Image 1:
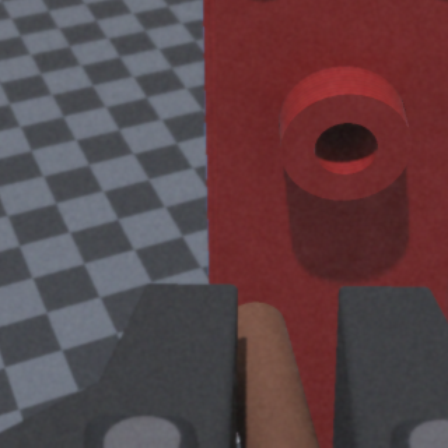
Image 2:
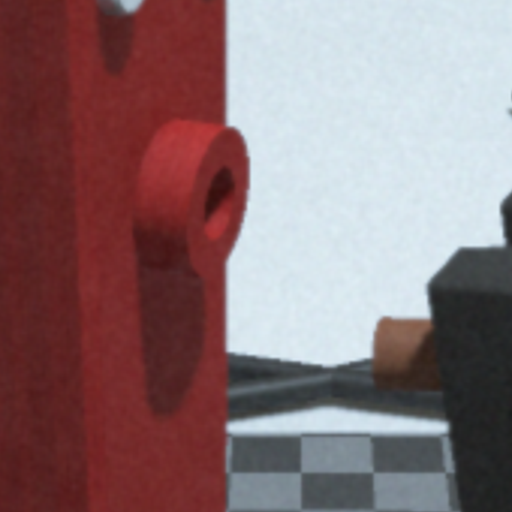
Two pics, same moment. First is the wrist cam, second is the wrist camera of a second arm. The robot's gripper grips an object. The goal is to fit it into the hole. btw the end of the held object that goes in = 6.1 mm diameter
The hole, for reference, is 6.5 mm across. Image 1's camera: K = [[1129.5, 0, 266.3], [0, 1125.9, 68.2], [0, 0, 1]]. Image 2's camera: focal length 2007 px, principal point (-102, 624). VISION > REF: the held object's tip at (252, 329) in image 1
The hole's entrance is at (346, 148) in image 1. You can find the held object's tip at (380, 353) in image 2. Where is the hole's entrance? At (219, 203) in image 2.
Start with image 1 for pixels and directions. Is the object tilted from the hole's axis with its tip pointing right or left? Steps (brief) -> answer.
Tip at (252, 329)
10 mm back along its center line: (269, 405)
If it were straight, that would be at (254, 416)
The difference has a component of 16.9 px right
At about 12.07 px/mm, that's 16.9 / 12.07 = 1.4 mm
Its back end leans asin(1.4 / 10) = 8° that way, so its tip points left
Final answer: left
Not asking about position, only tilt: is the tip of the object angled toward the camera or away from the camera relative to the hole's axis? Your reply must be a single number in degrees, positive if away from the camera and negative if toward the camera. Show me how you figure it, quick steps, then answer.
If it were straight, the object would be seen about 45° from end-on
It's seen about 39° from end-on
Its back end leans 45 - 39 = 6° toward the camera, so its tip points away from the camera
Final answer: +6
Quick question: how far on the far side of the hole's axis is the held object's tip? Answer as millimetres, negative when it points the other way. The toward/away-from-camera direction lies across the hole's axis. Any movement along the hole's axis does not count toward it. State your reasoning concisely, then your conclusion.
Image 1: tip at (252, 329), hole at (346, 148)
Image 2: tip at (380, 353), hole at (219, 203)
Let g be the gap along the axis, d the offset away from image 1's camera, and s the offset to the right in image 1
s ≈ -10.4 mm
In image 1 it looks 15.0 mm out along the axis: 0.59 g + 0.8 d + 0.06 s = 15.0
In image 2 it looks 15.4 mm out along the axis: 0.93 g + 0.2 d + 0.32 s = 15.4
Solving: g = 18.9 mm, d = 5.6 mm
Final answer: +5.6
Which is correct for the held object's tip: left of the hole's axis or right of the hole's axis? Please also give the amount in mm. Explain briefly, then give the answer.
Tip at (252, 329), hole at (346, 148)
Gap along the axis ≈ 19.1 mm
Pushed straight in, it lands at (249, 198)
Its miss has a component of 100.2 px left
Scale that way ≈ 9.66 px/mm
Offset = 100.2 / 9.66 = 10.4 mm
Final answer: 10.4 mm left
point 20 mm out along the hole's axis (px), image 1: (365, 283)
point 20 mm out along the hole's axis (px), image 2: (437, 237)
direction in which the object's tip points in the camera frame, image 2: [-0.89, -0.07, 0.45]
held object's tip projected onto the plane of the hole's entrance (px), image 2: (172, 314)
